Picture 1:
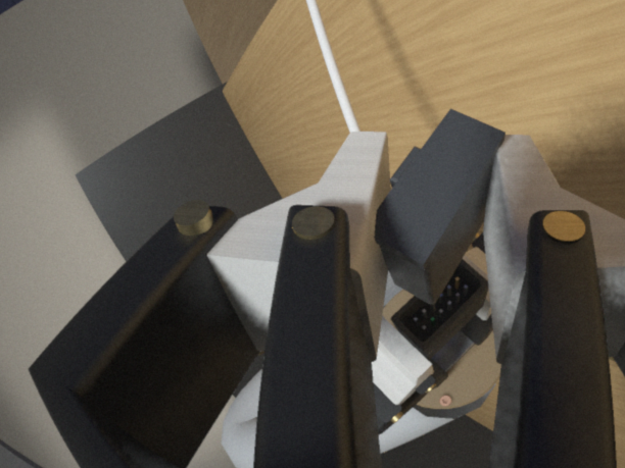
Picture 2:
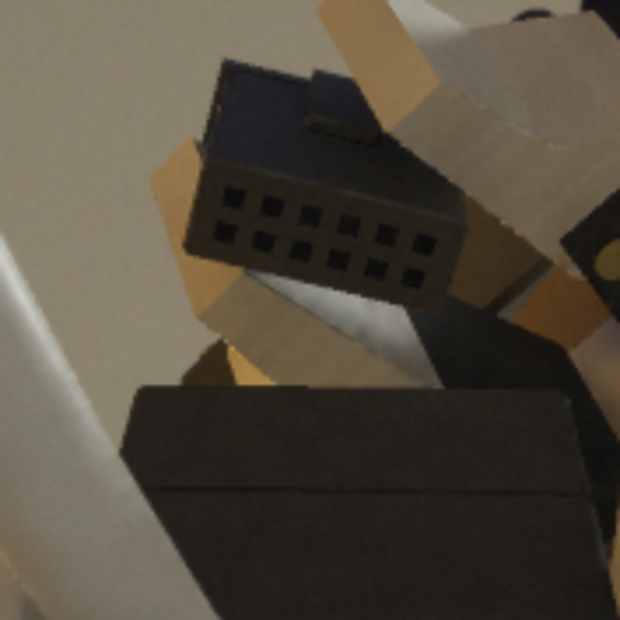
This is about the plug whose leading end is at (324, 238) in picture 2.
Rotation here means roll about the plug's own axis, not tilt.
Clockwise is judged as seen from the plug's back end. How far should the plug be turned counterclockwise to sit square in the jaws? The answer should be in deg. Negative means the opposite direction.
29.4
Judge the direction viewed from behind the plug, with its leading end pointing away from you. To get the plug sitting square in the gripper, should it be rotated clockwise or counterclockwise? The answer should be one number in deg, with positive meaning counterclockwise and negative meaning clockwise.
29.4
